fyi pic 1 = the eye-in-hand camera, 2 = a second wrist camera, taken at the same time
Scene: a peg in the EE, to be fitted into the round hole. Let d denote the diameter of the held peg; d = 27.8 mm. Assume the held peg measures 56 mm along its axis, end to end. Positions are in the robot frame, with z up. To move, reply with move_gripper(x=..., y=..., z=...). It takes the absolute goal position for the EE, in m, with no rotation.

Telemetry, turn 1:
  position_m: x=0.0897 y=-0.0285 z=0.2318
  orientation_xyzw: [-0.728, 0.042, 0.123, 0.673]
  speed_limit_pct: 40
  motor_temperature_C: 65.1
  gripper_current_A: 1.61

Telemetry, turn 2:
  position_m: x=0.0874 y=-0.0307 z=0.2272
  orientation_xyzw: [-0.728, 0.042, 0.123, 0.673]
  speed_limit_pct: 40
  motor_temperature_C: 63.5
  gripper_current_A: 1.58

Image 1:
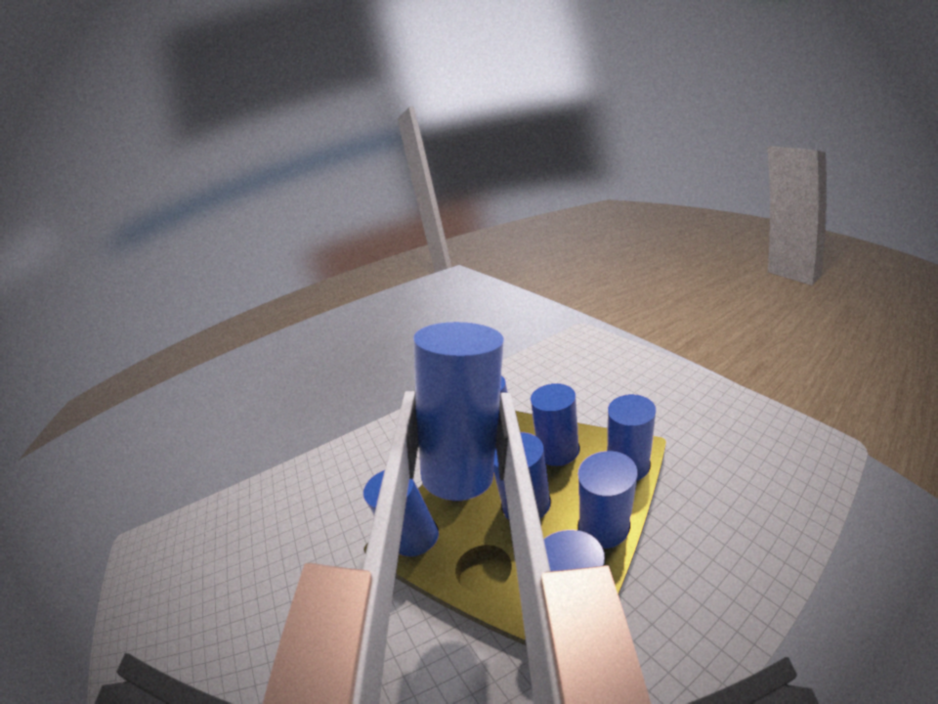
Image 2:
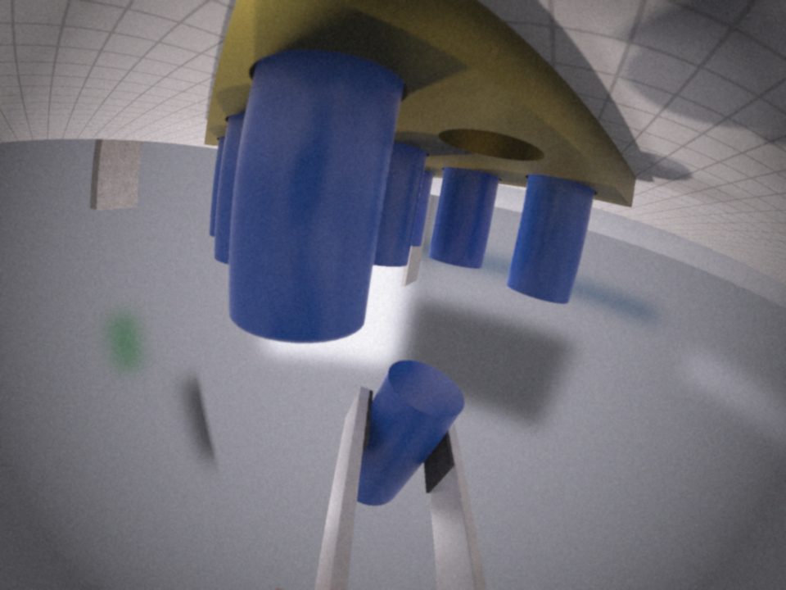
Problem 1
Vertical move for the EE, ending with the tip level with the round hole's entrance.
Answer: move_gripper(x=0.0874, y=-0.0307, z=0.1515)
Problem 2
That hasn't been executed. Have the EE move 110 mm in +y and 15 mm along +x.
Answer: move_gripper(x=0.1024, y=0.0793, z=0.2272)
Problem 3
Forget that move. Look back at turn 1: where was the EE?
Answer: x=0.0897 y=-0.0285 z=0.2318
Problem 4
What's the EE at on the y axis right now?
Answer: -0.0307 m
